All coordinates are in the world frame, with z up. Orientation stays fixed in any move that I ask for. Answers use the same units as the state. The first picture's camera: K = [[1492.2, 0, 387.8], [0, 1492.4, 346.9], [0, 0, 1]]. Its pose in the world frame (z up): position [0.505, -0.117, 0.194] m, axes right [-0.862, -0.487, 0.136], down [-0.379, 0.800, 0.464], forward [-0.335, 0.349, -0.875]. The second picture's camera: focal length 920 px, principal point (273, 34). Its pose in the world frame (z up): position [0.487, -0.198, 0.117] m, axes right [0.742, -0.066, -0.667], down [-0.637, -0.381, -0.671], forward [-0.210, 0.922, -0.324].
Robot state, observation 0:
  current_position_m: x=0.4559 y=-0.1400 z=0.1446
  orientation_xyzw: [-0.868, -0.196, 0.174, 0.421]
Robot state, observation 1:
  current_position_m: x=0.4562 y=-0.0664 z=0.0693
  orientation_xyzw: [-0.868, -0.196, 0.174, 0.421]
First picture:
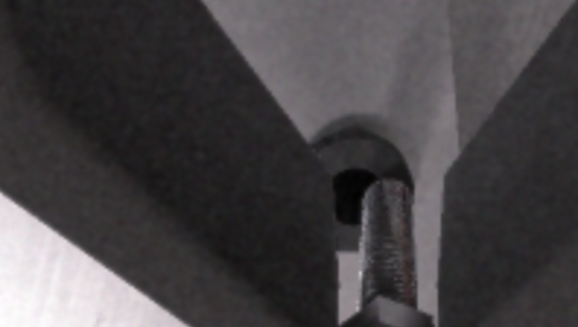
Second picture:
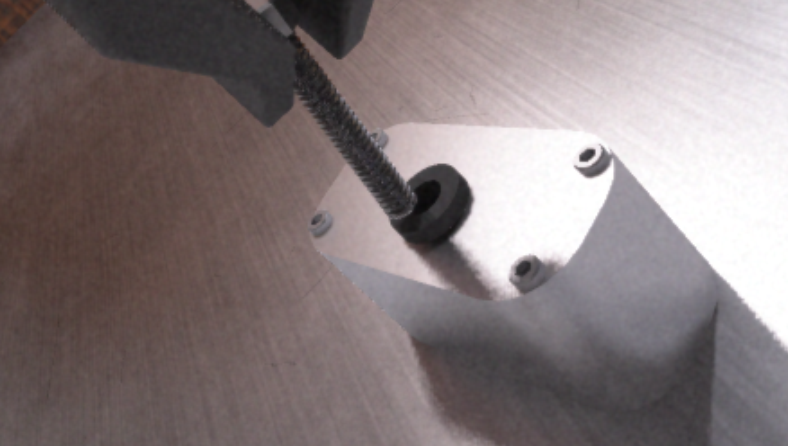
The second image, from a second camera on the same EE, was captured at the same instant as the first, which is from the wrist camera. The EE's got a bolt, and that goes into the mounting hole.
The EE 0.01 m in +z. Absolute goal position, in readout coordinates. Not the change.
x=0.4562 y=-0.0664 z=0.0793
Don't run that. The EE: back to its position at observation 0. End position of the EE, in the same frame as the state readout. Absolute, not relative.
x=0.4559 y=-0.1400 z=0.1446
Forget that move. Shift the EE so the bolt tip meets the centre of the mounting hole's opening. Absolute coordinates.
x=0.4594 y=-0.0646 z=0.0673
